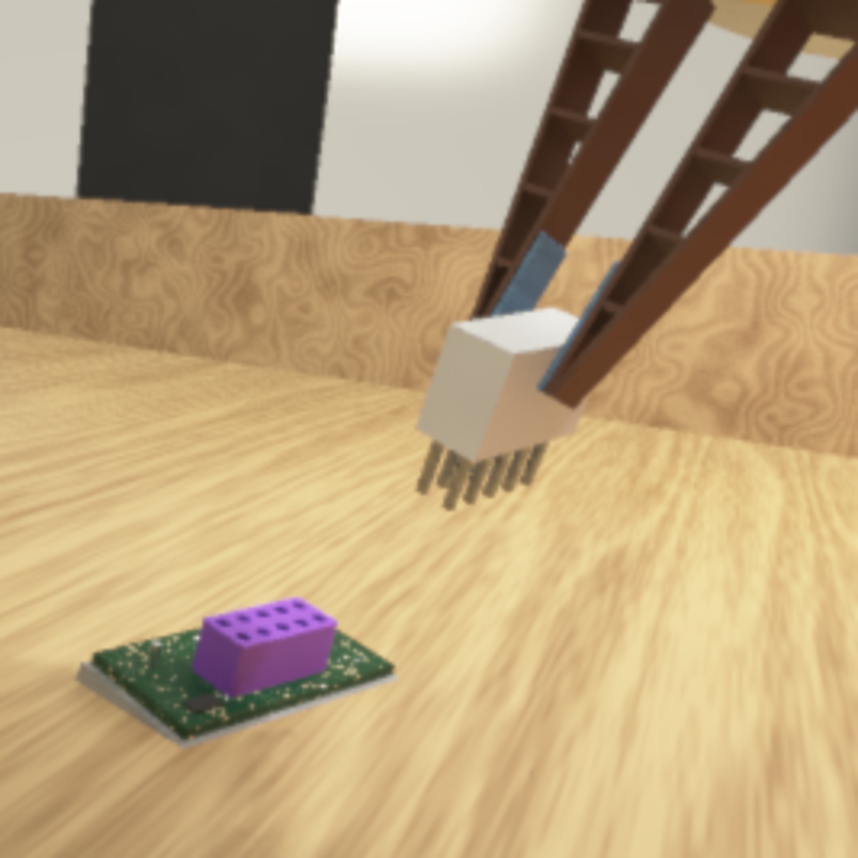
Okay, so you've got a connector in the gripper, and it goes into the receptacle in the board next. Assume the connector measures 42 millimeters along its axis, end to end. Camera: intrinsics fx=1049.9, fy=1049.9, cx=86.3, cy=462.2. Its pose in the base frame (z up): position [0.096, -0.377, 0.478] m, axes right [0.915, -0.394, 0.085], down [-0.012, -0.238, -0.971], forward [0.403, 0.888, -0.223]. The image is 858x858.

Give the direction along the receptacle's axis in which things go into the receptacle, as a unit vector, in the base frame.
[-0.03, 0.13, -0.99]
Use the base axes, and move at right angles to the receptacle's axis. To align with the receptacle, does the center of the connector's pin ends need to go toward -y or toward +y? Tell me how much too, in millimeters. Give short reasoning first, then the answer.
Move to the right ≈ -40.9 mm, along [0.74, -0.67, -0.12]
Move further from the camera ≈ 15.5 mm, along [0.68, 0.73, 0.08]
y: -40.9 × -0.67 + 15.5 × 0.73 = 38.7 mm
Answer: +y, 38.7 mm
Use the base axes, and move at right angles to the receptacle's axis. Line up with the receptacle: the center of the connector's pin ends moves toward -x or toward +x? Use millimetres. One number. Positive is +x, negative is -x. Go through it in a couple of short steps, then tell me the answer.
Move to the right ≈ -40.9 mm, along [0.74, -0.67, -0.12]
Move further from the camera ≈ 15.5 mm, along [0.68, 0.73, 0.08]
x: -40.9 × 0.74 + 15.5 × 0.68 = -19.7 mm
Answer: -19.7
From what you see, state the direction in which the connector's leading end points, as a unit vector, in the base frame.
[0.04, 0.28, -0.96]
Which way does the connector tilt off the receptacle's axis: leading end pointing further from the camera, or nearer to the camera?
further
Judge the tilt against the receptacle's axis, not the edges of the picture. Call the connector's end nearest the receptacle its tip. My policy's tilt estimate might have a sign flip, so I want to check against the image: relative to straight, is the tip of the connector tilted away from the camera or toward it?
The tip is tilted away from the camera.
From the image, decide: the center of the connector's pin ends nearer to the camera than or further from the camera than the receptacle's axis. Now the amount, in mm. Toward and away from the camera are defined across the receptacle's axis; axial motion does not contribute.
nearer, 15.5 mm
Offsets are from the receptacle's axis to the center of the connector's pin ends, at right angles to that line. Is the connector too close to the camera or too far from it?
Too close
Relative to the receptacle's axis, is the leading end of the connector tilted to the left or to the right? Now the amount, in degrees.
left, 2 degrees
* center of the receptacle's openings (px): (272, 619)
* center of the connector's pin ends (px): (474, 487)
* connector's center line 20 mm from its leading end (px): (502, 415)
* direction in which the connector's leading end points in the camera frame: [-0.15, 0.87, 0.48]
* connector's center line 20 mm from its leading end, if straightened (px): (498, 410)
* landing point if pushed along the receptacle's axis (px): (411, 689)
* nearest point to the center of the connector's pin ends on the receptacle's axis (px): (320, 431)
